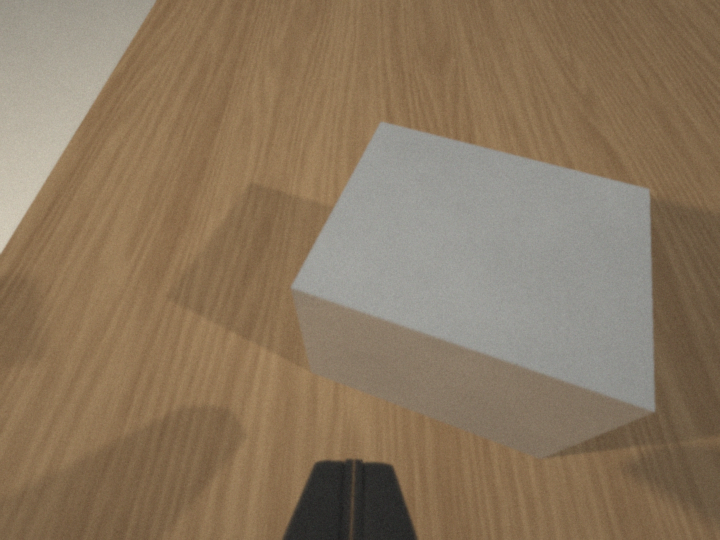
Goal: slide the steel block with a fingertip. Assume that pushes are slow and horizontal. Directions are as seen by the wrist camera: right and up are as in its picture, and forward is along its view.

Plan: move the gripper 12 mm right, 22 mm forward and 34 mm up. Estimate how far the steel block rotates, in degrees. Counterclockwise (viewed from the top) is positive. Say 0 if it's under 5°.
-7
